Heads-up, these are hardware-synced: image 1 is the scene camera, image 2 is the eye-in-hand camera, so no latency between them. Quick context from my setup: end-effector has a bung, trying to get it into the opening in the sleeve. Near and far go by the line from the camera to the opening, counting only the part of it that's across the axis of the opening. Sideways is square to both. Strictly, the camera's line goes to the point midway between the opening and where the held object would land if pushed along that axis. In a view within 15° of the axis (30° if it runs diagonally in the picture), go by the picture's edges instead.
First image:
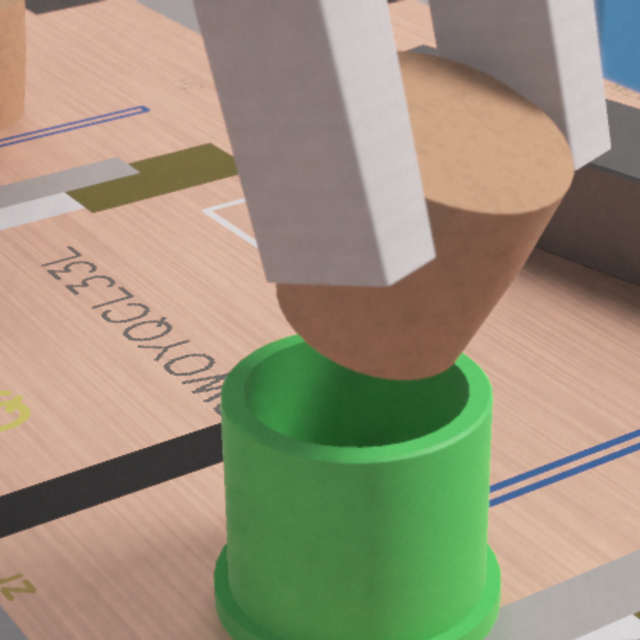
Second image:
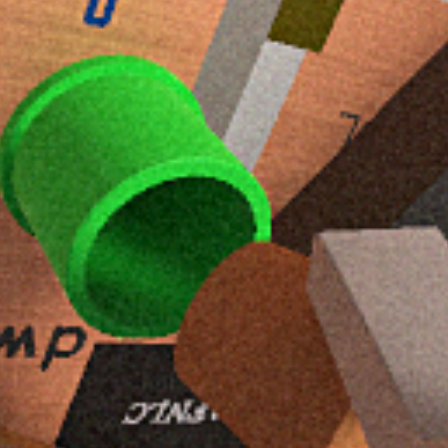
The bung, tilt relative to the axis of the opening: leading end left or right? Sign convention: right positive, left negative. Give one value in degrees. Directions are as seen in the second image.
-20

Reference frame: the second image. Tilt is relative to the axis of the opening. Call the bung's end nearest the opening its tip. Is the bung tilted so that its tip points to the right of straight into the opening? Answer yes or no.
no

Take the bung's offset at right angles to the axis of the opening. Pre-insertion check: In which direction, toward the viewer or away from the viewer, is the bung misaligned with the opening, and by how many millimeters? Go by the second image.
Away from the viewer, 3.5 mm

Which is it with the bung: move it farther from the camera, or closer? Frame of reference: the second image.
Move it closer to the camera, 3.5 mm.
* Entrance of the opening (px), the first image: (356, 388)
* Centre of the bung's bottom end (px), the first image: (371, 309)
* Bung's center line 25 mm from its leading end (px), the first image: (443, 142)
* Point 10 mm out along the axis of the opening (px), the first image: (355, 317)
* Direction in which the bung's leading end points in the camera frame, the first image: [-0.27, 0.71, 0.65]
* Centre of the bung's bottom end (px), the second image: (232, 314)
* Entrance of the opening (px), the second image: (173, 255)
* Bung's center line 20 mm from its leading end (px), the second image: (341, 389)
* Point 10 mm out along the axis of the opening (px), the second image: (201, 297)
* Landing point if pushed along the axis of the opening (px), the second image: (194, 260)
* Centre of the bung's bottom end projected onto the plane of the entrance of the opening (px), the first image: (371, 403)

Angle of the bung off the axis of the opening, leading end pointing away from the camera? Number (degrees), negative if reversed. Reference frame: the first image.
+12
